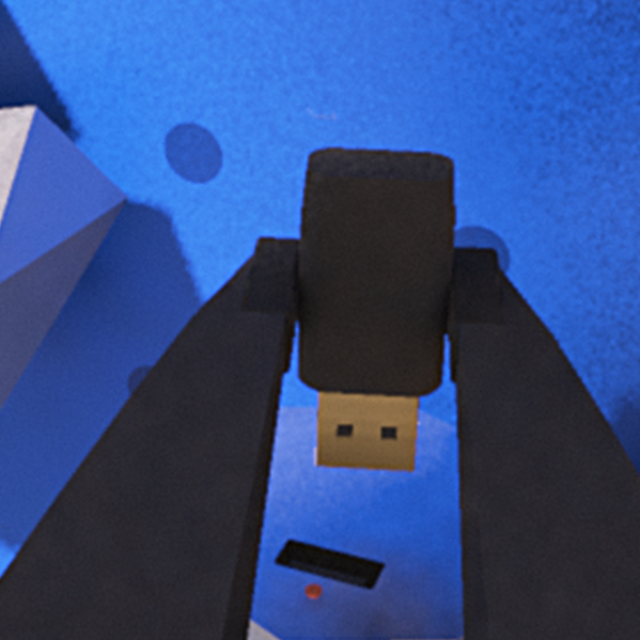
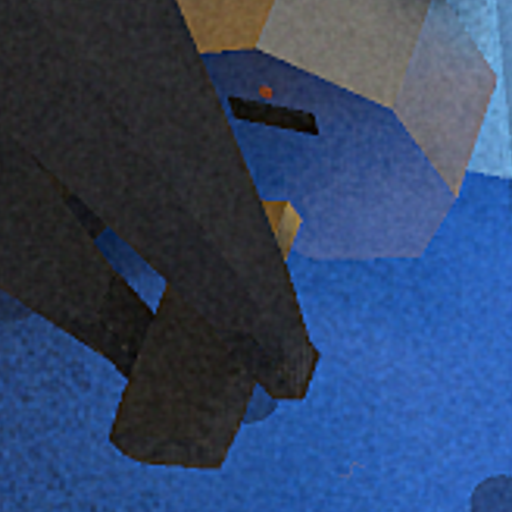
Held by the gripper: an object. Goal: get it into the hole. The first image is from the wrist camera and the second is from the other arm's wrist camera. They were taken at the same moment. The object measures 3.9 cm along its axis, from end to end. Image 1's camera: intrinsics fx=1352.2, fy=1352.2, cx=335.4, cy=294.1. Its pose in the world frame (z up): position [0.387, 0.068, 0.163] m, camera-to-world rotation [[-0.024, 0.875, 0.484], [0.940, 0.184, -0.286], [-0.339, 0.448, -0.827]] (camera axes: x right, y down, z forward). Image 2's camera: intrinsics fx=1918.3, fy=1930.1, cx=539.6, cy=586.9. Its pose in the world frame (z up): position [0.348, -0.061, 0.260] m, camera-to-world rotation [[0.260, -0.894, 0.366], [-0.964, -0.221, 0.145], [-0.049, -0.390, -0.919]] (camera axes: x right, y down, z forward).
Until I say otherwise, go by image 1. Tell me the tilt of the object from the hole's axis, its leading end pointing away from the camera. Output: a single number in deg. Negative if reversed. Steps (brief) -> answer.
If it were straight, the object would be seen about 54° from end-on
It's seen about 54° from end-on
Its back end leans 54 - 54 = 0°
=> 0
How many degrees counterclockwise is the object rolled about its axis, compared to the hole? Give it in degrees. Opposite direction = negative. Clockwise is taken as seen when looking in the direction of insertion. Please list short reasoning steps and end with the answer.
Across its leading end, its midline runs from (316, 457) to (414, 462)
Matched to the hole, that would run from (319, 448) to (412, 470)
So it's rolled about 17° counterclockwise
=> +17
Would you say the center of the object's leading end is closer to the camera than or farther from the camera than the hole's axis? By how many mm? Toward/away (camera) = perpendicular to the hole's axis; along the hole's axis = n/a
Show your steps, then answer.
Image 1: leading end at (365, 459), hole at (329, 563)
Image 2: leading end at (259, 208), hole at (273, 115)
Let g be the gap along the axis, d the offset away from image 1's camera, and s the offset to the right in image 1
s ≈ 3.8 mm
In image 1 it looks 12.6 mm out along the axis: 0.76 g + 0.65 d - 0.01 s = 12.6
In image 2 it looks 2.9 mm across the axis (right is positive): 0.65 d - 0.76 s = 2.9
Solving: g = 9.0 mm, d = 8.9 mm
=> Farther, 8.9 mm
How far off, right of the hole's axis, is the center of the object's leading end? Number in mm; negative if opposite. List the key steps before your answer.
Leading end at (365, 459), hole at (329, 563)
Gap along the axis ≈ 9.0 mm
Pushed straight in, it lands at (362, 517)
Its miss has a component of 30.7 px right
Scale that way ≈ 8.16 px/mm
Offset = 30.7 / 8.16 = 3.8 mm
=> +3.8
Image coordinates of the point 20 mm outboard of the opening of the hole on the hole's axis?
(334, 425)
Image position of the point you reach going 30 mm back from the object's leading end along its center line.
(376, 240)
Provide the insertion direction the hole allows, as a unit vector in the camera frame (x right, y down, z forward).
[-0.03, 0.87, 0.49]
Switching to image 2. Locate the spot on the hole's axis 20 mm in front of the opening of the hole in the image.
(225, 236)
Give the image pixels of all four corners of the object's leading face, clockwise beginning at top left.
(216, 197), (288, 199), (302, 219), (231, 217)
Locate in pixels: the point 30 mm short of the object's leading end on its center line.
(188, 392)
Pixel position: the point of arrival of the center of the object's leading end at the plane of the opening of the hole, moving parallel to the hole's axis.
(279, 156)
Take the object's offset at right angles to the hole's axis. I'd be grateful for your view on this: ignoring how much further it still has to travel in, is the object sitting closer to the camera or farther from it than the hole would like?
farther
